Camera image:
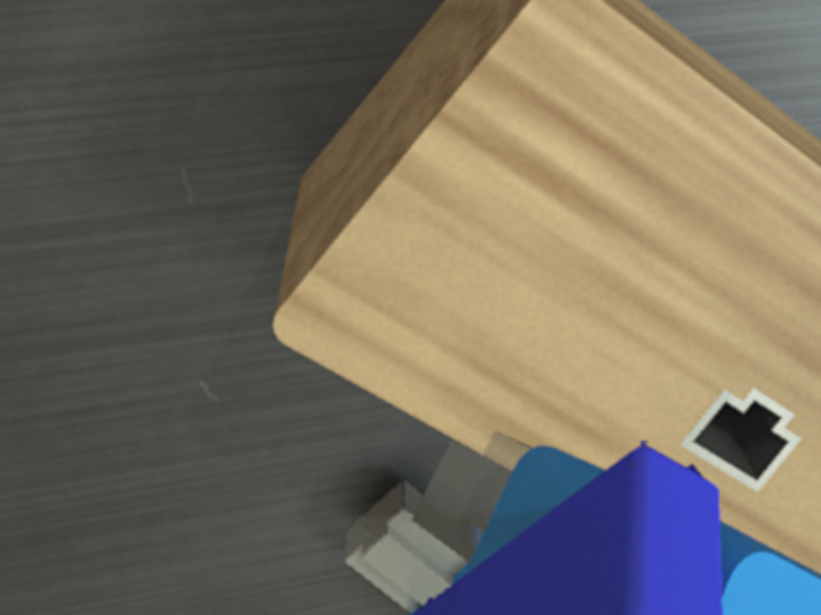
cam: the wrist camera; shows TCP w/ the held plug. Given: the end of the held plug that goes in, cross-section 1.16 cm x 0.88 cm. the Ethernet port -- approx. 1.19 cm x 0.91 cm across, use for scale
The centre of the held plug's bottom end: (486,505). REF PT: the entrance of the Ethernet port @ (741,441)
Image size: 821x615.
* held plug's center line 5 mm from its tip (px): (509,520)
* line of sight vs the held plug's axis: 27 degrees
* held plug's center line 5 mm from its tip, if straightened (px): (491,548)
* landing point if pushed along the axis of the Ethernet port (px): (459,284)
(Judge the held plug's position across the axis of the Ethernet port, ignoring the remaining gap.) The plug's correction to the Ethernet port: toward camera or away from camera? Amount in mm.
Away from camera, 36.1 mm.
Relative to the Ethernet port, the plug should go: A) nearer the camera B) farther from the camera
B
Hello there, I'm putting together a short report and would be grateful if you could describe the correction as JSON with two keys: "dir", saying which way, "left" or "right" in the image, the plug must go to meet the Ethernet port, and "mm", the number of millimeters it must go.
{"dir": "right", "mm": 26.9}
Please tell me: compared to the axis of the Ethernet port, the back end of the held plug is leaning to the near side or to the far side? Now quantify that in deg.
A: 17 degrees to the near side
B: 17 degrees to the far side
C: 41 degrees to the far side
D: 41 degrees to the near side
A
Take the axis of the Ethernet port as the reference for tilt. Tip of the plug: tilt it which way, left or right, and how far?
24° to the right
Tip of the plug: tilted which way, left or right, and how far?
24° to the left
